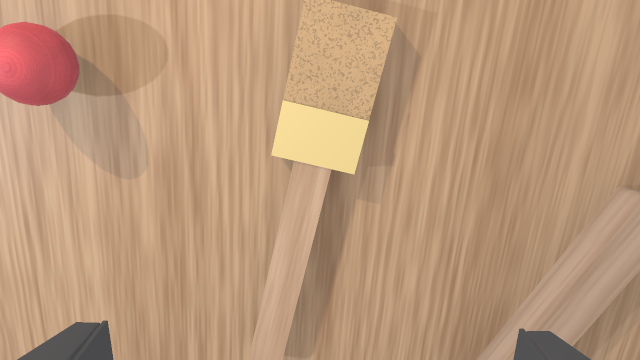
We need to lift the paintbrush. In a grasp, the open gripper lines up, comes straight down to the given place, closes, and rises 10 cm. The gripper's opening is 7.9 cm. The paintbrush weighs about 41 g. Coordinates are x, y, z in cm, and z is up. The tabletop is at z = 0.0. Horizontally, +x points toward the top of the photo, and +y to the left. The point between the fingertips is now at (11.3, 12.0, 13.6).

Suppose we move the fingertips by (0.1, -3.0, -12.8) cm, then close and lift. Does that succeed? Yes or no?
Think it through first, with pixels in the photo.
Open fingertips: (297, 170) and (461, 173)
Their height above the table: 0.8 cm
Way in: a finger hits the paintbrush at (296, 160).
Answer: No
